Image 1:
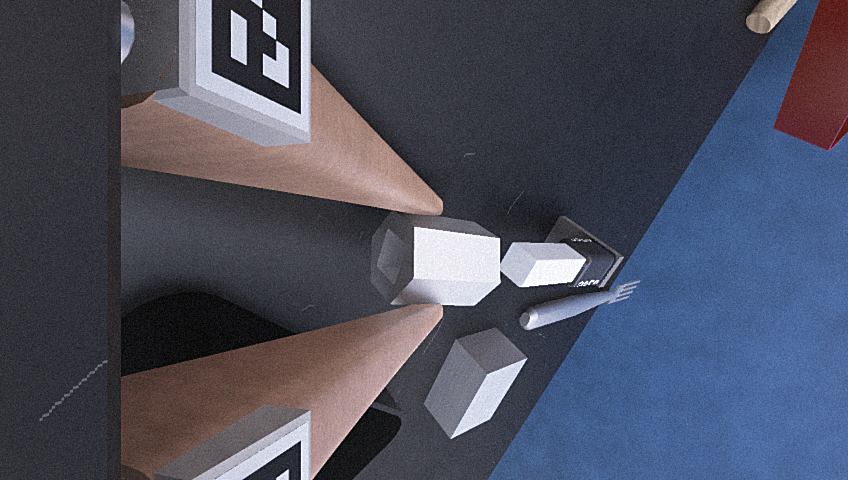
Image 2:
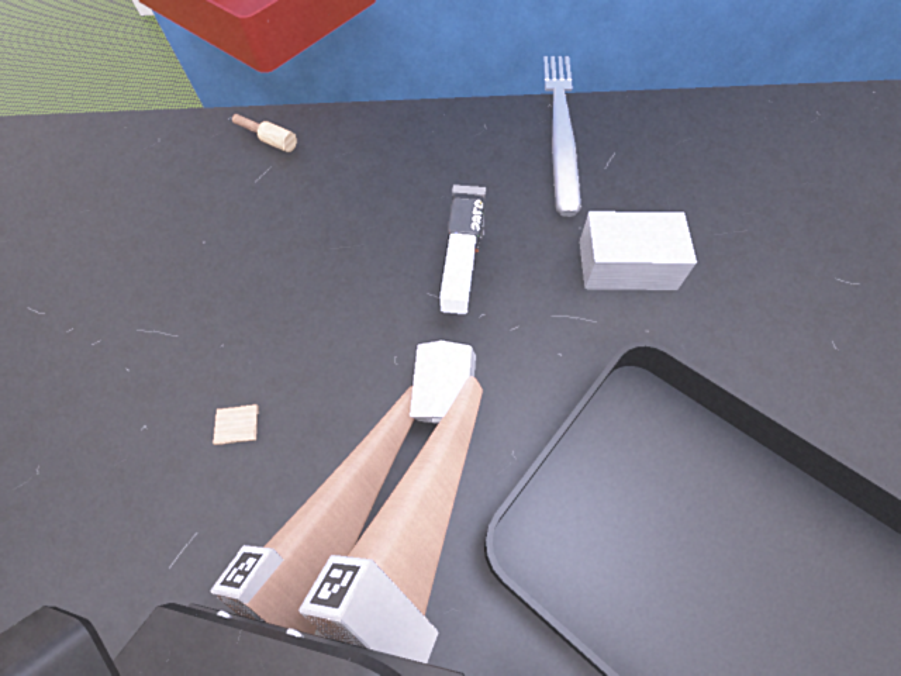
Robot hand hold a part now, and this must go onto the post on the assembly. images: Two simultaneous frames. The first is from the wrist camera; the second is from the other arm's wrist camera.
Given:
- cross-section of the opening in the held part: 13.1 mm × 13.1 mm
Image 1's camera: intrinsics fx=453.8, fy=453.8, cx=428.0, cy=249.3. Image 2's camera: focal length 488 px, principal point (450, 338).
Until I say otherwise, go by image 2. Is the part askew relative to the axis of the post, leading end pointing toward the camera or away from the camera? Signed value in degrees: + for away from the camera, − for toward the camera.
-11
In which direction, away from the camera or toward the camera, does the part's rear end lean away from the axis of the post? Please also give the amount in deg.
away, 11°
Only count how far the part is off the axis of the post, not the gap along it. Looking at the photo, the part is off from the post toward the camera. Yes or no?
No
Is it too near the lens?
No
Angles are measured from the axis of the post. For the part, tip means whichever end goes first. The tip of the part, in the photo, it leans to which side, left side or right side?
left
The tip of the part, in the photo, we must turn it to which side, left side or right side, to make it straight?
right
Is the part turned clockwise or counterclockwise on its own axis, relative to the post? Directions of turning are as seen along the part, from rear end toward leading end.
counterclockwise
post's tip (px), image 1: (516, 264)
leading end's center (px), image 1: (475, 263)
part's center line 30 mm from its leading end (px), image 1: (401, 256)
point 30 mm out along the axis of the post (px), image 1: (466, 266)
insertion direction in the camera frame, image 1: [0.70, 0.00, 0.71]
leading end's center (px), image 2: (447, 349)
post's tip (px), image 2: (453, 306)
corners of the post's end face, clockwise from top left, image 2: (440, 297), (466, 300), (466, 313), (441, 311)
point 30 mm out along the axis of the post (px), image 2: (445, 360)
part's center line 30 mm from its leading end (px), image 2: (441, 412)
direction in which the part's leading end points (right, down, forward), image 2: [0.09, -0.95, 0.28]
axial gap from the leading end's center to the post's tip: 23.4 mm
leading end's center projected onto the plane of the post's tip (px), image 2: (453, 307)
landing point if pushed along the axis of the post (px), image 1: (513, 262)
